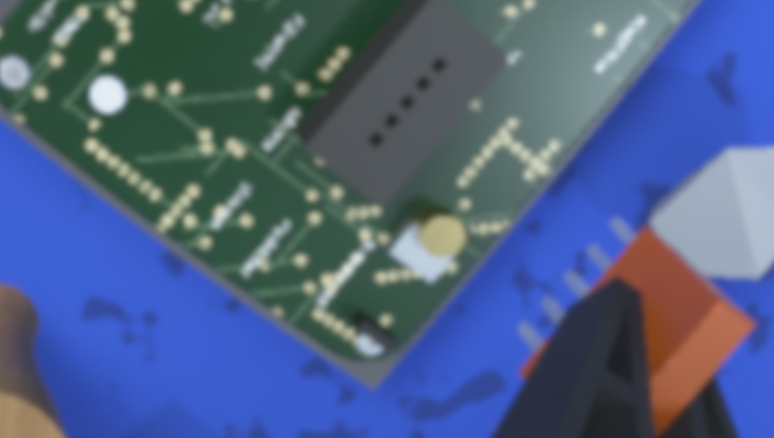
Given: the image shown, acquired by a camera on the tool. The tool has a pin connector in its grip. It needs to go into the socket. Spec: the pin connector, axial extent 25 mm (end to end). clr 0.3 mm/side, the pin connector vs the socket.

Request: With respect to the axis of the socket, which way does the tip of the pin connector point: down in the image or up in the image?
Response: up

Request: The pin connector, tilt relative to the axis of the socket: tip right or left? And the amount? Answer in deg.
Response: 1° right
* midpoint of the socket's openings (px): (408, 103)
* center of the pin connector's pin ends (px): (570, 275)
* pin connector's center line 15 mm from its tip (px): (624, 342)
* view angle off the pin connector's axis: 31°
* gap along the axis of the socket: 66.3 mm
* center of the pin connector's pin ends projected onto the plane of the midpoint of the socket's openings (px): (413, 99)
